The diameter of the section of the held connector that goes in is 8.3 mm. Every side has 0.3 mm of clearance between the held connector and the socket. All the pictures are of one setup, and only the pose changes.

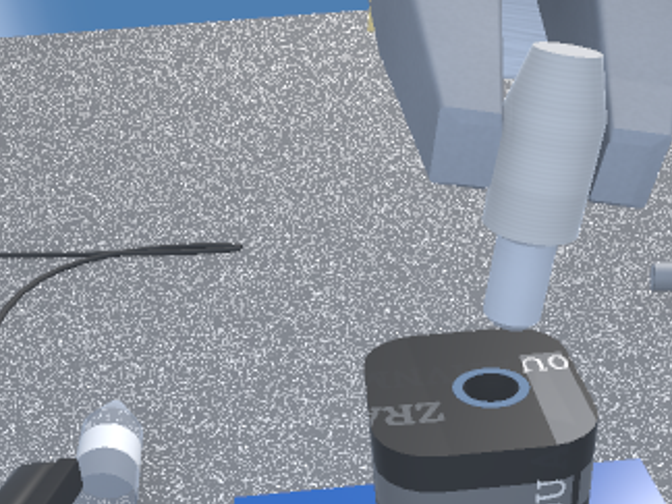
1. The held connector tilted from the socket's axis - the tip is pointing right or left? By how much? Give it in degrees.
9° left
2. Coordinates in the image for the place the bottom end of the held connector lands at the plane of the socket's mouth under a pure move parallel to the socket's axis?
(507, 400)

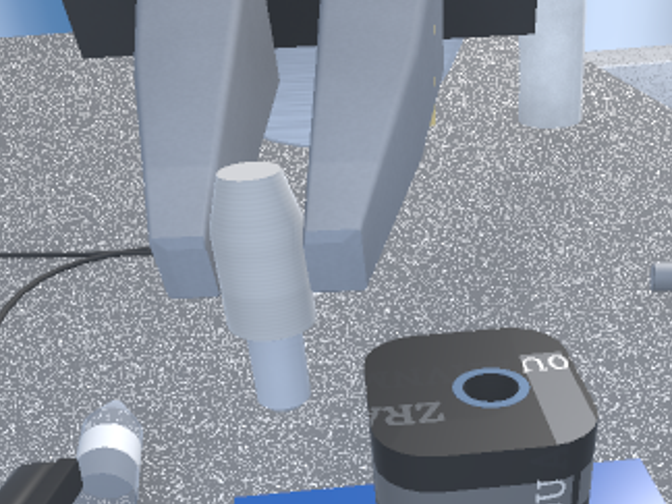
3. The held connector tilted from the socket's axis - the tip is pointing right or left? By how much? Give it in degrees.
0°
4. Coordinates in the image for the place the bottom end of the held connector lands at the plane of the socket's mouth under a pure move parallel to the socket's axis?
(285, 402)

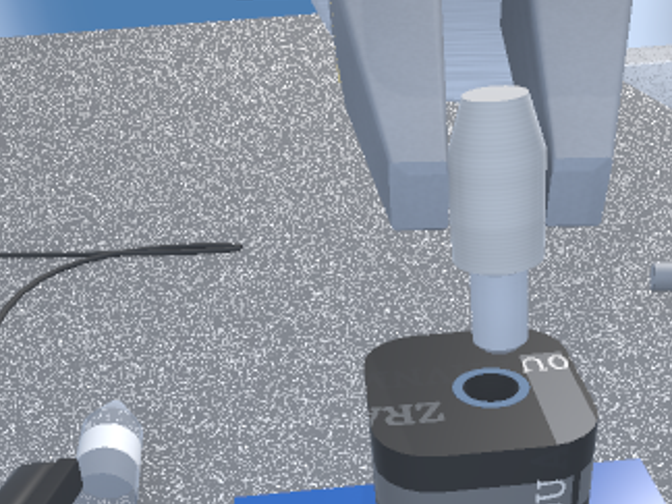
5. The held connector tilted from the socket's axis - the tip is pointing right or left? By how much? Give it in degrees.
2° right
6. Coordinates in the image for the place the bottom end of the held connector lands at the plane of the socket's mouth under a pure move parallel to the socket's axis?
(499, 388)

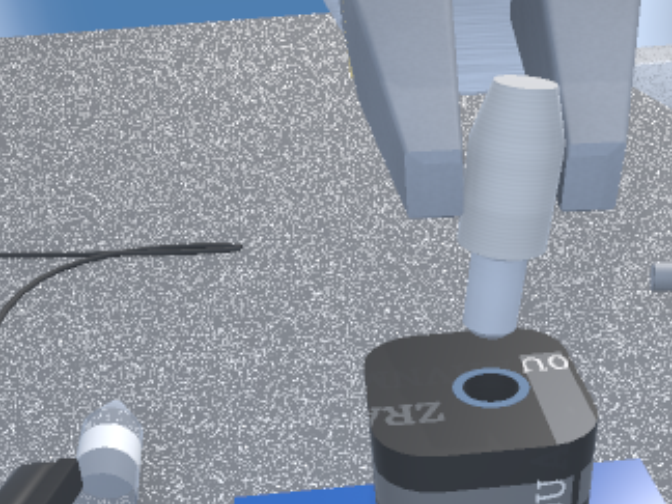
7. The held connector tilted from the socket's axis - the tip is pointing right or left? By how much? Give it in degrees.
7° left
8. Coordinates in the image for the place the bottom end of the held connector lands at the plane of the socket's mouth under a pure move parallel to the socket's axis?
(487, 376)

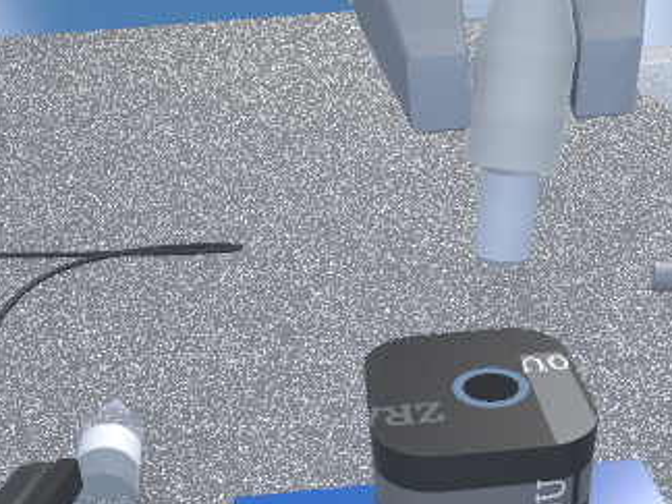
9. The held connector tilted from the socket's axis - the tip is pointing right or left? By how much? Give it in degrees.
6° left
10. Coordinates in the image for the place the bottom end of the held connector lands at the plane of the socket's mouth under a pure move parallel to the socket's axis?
(497, 377)

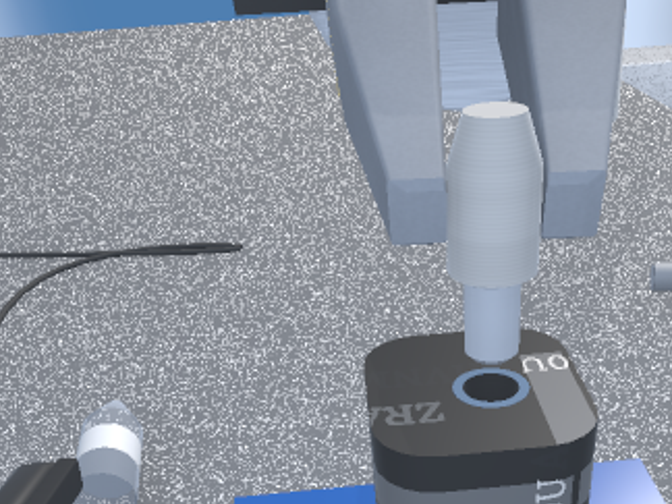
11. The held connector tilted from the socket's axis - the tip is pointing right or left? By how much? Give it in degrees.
0°
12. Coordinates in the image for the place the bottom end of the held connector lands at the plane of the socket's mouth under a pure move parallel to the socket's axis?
(490, 387)
